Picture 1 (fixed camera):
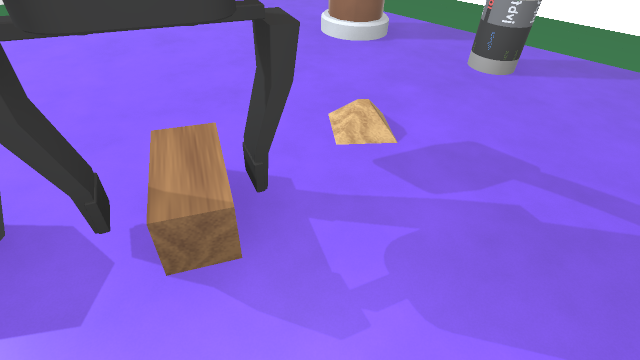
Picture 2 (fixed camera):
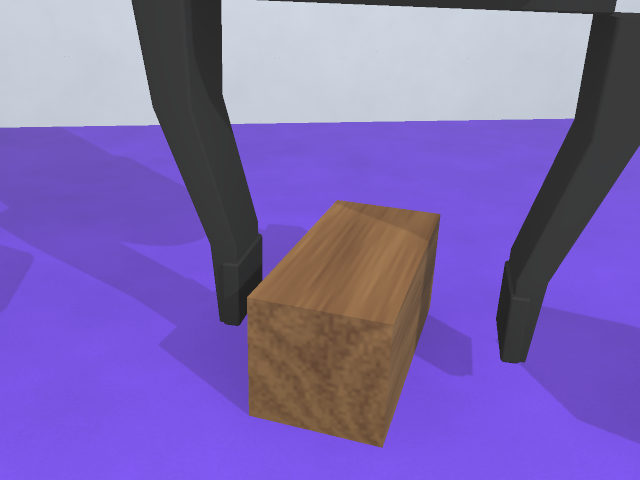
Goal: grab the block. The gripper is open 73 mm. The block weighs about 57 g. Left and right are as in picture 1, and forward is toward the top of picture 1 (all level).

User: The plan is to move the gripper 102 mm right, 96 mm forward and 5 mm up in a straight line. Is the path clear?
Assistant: No
